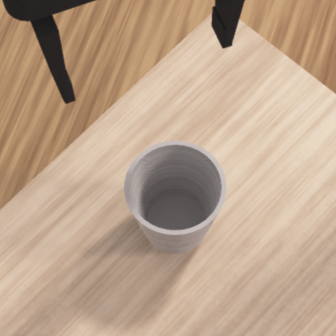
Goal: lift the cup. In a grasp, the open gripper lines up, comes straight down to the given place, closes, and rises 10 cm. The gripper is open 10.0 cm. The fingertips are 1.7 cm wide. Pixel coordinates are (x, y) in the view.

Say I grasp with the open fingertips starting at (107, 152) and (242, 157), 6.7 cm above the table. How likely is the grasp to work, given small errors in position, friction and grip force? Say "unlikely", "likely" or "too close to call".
too close to call
